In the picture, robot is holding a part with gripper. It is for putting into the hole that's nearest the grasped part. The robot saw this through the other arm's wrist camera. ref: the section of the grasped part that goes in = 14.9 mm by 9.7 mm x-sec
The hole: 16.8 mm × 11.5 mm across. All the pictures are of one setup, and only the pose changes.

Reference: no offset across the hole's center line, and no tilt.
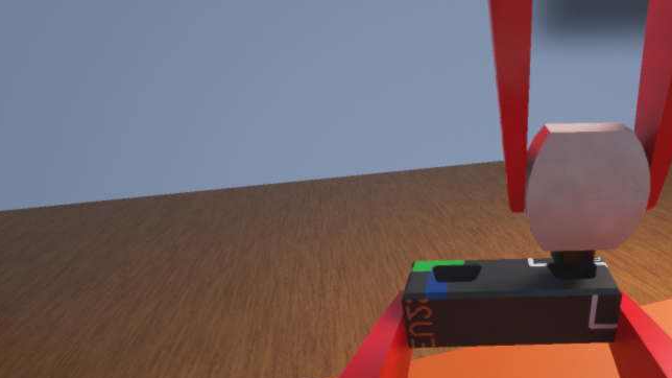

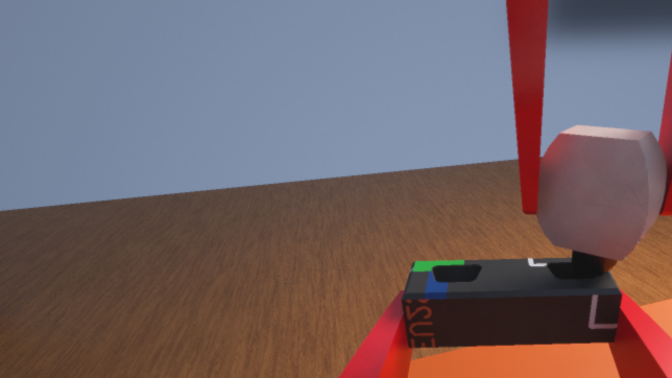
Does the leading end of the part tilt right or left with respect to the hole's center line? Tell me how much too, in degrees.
Right, 1°
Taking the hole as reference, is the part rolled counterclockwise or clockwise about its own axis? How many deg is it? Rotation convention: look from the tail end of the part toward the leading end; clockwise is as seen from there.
Clockwise, 34°
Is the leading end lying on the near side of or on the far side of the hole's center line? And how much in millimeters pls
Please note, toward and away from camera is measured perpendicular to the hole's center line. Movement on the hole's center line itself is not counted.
Far side, 1.3 mm
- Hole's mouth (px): (573, 270)
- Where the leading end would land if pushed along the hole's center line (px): (590, 270)
